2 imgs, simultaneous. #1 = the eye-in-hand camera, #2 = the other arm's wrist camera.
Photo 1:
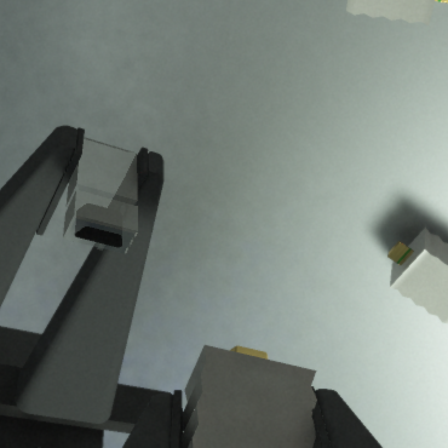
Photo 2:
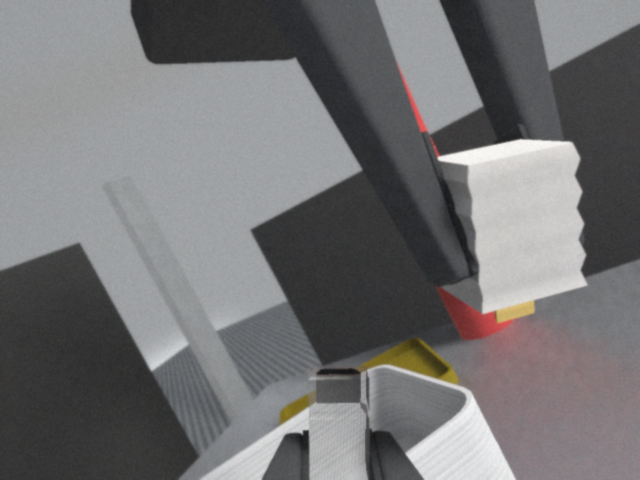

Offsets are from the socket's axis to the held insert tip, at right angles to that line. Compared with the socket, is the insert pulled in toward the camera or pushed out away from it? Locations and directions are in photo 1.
Pushed out
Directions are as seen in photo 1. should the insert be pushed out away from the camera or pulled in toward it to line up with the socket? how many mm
pulled in toward the camera, 20.2 mm
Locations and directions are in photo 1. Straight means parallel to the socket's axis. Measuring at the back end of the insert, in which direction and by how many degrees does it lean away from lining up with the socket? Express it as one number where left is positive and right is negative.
+12°
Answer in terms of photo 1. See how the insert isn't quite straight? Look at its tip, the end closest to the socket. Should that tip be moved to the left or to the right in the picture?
Left
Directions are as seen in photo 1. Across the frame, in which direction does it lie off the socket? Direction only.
right
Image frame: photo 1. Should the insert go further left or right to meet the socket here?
left
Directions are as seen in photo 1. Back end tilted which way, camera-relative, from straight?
Away from the camera.
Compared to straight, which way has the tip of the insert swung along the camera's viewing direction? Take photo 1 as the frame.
Toward the camera
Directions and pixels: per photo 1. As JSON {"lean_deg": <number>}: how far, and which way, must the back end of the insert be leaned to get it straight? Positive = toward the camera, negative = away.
{"lean_deg": 2}
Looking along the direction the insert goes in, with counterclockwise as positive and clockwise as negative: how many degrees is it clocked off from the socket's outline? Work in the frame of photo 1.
12°
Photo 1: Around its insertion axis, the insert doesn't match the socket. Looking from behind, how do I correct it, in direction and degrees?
Clockwise by 12°
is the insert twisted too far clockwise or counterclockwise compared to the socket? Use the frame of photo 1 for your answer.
counterclockwise
